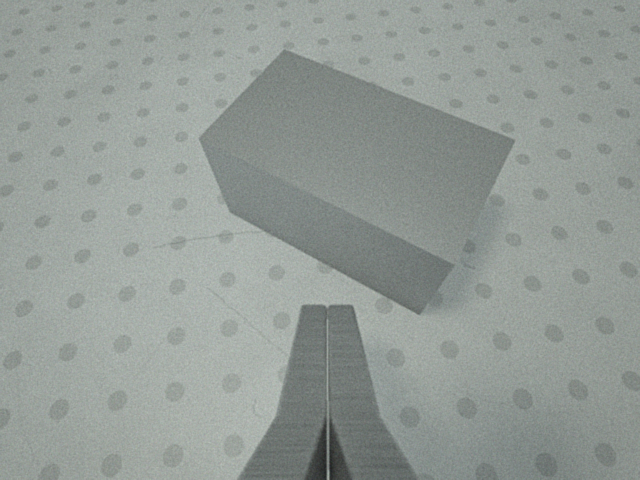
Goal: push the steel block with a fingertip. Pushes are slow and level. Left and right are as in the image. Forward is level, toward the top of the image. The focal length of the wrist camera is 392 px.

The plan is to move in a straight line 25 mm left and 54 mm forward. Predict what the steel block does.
It slides, and turns clockwise by about 15° (seen from above).

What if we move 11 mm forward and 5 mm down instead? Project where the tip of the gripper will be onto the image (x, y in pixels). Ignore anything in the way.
(327, 296)

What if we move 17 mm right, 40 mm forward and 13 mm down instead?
(385, 213)
